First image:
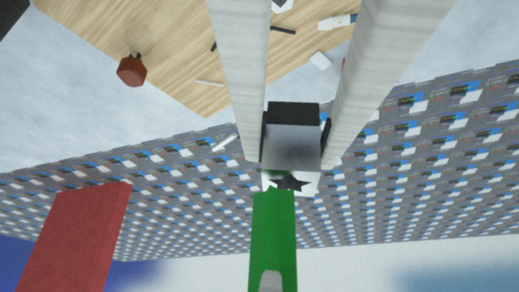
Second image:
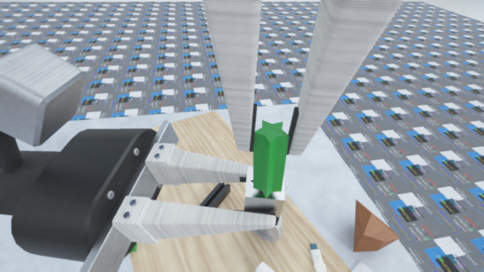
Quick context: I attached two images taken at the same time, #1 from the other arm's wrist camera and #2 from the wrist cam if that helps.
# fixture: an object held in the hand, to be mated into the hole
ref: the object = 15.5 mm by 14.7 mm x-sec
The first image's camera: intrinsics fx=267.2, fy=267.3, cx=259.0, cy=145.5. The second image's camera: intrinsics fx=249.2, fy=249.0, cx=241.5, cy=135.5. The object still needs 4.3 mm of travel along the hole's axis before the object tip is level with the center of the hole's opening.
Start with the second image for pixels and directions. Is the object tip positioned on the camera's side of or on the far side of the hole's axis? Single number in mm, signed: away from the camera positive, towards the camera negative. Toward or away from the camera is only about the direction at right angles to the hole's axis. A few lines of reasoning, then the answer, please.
The second image: tip at [267, 186], hole at [265, 182]
The first image: tip at [275, 194], hole at [289, 184]
Let g be the gap along the axis, d the offset away from the second image's camera, and s the offset to the right in the second image
s ≈ 1.6 mm
In the second image it looks -1.8 mm out along the axis: 0.56 g + 0.83 d - 0.01 s = -1.8
In the first image it looks 4.2 mm out along the axis: 0.91 g + 0.06 d + 0.42 s = 4.2
Solving: g = 4.2 mm, d = -5.0 mm
Final answer: -5.0
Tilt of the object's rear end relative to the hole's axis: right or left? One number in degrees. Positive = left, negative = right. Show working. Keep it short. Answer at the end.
Tip at [267, 186]
30 mm back along its center line: [270, 147]
If it were straight, that would be at [274, 150]
The difference has a component of 4.6 px left
At about 2.18 px/mm, that's 4.6 / 2.18 = 2.1 mm
Its rear end leans asin(2.1 / 30) = 4° that way, so its tip points right
Final answer: 4
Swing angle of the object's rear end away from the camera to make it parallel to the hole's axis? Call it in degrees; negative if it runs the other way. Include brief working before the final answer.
Tip at [267, 186]
30 mm back along its center line: [270, 147]
If it were straight, that would be at [274, 150]
The difference has a component of 2.3 px away from the camera
At about 1.61 px/mm, that's 2.3 / 1.61 = 1.4 mm
Its rear end leans asin(1.4 / 30) = 3° that way, so its tip points towards the camera
Final answer: -3
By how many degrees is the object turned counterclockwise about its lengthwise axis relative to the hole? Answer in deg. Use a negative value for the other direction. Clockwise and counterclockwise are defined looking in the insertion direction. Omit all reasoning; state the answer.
14
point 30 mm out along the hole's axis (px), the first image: [285, 269]
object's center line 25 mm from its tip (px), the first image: [274, 265]
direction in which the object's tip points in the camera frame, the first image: [0.05, -0.80, 0.59]
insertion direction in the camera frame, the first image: [0.10, -0.84, 0.54]
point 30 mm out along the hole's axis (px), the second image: [271, 147]
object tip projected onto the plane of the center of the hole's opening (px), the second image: [266, 190]
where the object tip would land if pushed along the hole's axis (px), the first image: [275, 184]
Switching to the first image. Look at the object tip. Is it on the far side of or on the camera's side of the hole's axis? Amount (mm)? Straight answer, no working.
far side, 1.0 mm
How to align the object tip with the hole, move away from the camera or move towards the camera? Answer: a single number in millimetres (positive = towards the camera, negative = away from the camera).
1.0
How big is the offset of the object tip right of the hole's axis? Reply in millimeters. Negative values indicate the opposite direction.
-5.2
